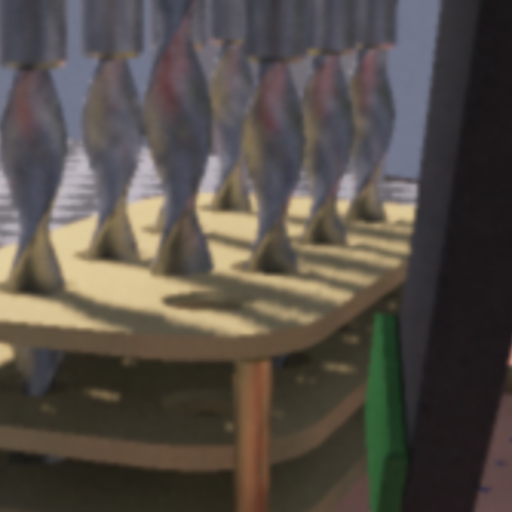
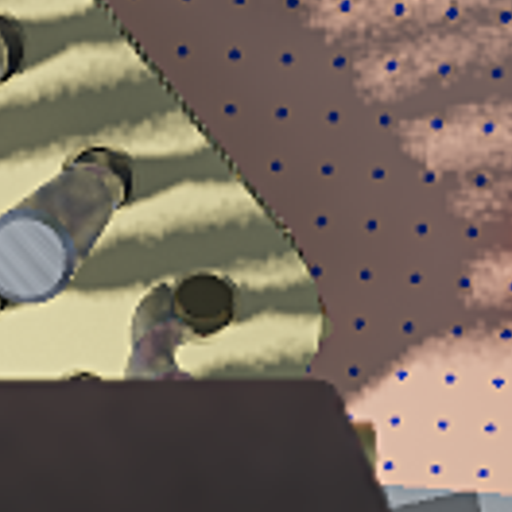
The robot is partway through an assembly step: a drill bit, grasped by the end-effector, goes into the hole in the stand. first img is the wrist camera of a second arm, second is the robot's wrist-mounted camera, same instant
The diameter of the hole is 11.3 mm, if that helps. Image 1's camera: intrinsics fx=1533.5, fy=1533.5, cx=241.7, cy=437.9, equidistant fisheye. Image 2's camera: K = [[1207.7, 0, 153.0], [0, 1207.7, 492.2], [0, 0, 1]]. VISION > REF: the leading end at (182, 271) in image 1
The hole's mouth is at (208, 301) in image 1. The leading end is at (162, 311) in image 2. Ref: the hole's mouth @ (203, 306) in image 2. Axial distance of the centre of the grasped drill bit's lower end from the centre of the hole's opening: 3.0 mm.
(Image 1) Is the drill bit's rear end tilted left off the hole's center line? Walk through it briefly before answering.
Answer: Leading end at (182, 271)
30 mm back along its center line: (176, 69)
If it were straight, that would be at (183, 68)
The difference has a component of 7.3 px left
At about 6.98 px/mm, that's 7.3 / 6.98 = 1.0 mm
Its rear end leans asin(1.0 / 30) = 2° that way, so its leading end points right
So: Yes
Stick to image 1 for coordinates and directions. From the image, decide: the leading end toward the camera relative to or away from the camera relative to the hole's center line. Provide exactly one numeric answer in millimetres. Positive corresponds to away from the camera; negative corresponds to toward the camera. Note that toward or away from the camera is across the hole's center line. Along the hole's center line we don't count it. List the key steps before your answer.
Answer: Leading end at (182, 271), hole at (208, 301)
Gap along the axis ≈ 3.0 mm
Pushed straight in, it lands at (182, 292)
Its miss has a component of 8.8 px away from the camera
Scale that way ≈ 1.43 px/mm
Offset = 8.8 / 1.43 = 6.2 mm
So: 6.2
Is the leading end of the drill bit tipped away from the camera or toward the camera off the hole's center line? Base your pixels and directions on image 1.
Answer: Away
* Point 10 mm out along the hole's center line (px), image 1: (208, 232)
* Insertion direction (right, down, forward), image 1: [-0.01, 0.95, 0.30]
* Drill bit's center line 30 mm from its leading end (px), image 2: (160, 362)
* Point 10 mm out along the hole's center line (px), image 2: (203, 318)
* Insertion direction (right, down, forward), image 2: [0.05, -0.34, 0.94]
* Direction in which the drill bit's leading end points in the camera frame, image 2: [0.02, -0.39, 0.92]
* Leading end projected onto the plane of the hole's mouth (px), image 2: (163, 308)
